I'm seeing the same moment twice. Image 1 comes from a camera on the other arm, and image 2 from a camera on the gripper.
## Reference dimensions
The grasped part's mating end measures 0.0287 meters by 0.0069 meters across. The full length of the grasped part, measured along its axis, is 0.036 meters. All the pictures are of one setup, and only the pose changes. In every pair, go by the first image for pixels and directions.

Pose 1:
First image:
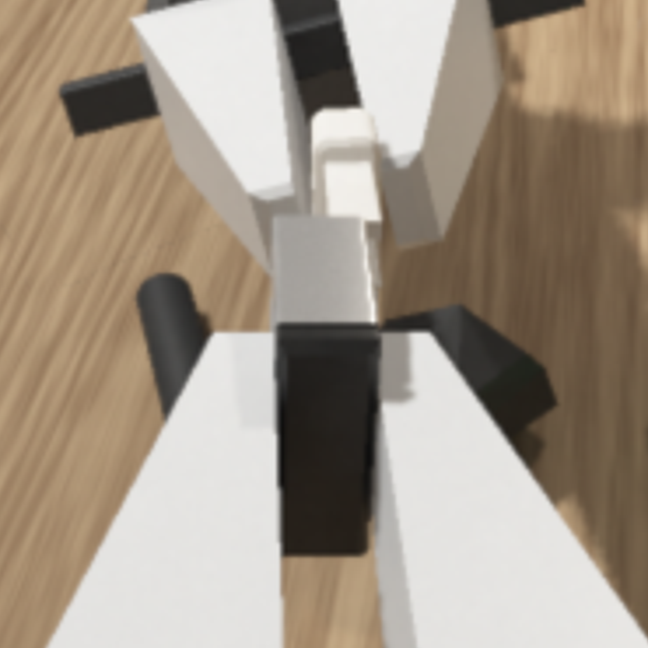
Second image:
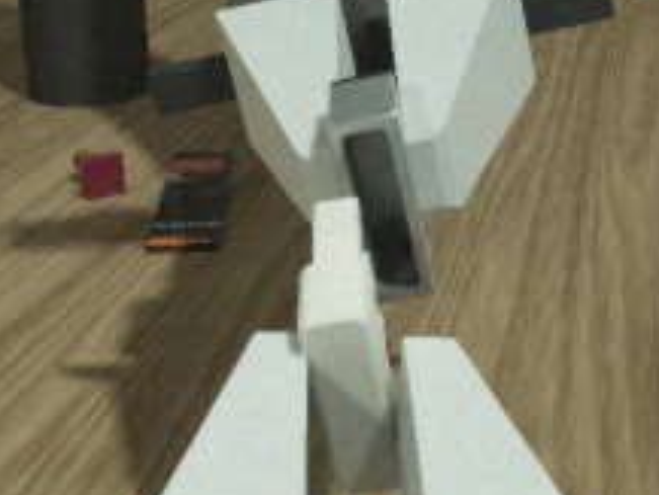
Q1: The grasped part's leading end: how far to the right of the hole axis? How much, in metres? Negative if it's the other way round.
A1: 0.006
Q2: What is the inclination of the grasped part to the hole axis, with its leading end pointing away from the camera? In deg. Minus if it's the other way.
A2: -8
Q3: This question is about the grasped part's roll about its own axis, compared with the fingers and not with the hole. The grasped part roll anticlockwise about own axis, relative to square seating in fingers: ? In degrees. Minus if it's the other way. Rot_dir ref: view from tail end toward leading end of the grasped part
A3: 13
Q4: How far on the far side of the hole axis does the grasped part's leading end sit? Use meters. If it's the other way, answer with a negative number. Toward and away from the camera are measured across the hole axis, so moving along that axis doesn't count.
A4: 0.005
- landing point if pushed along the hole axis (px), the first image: (361, 348)
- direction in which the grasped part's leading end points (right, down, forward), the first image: [-0.01, 0.42, -0.91]

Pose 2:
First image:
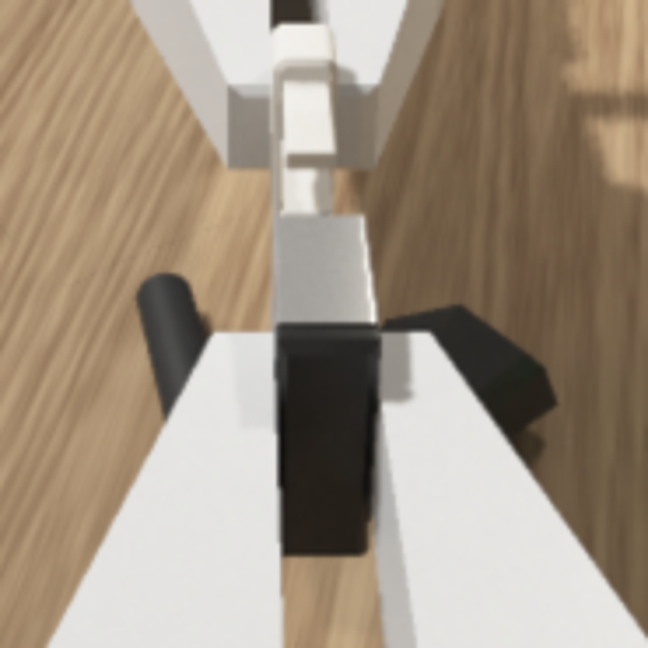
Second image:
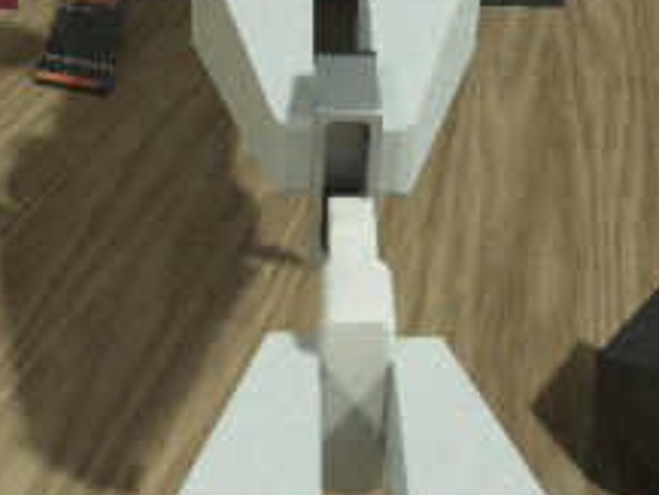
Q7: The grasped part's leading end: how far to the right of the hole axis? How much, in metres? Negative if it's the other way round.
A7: 0.000
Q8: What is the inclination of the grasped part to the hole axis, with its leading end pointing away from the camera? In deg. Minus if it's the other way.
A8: 0
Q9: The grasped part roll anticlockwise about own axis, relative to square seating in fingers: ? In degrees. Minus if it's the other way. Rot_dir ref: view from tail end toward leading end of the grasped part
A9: 0
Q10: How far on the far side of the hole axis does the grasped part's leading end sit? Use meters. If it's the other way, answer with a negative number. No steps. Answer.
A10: 0.000
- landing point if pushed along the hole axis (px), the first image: (315, 321)
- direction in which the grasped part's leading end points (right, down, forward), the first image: [0.00, 0.54, -0.84]
